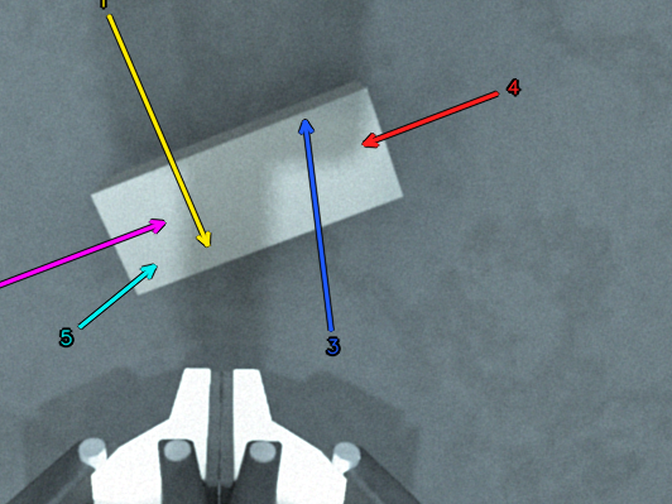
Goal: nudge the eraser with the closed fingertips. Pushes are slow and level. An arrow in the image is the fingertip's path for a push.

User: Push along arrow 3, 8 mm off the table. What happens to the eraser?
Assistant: It slides, and turns counterclockwise by about 45° (seen from above).
